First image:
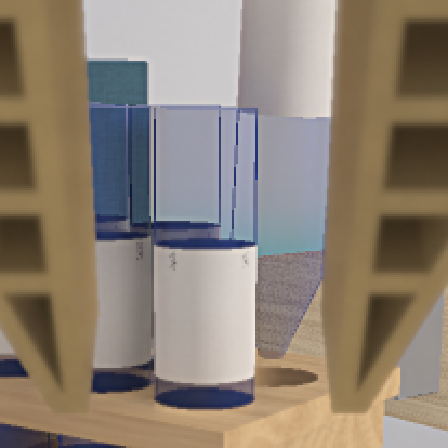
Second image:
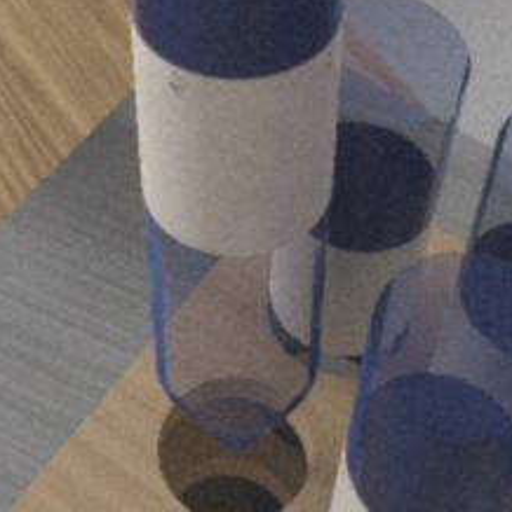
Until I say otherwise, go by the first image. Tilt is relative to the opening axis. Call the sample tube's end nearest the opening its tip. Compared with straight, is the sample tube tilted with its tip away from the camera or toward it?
It's tilted with its tip away from the camera.

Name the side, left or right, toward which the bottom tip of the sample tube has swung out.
left

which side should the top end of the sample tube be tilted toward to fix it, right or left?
left

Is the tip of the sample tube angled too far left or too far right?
Too far left
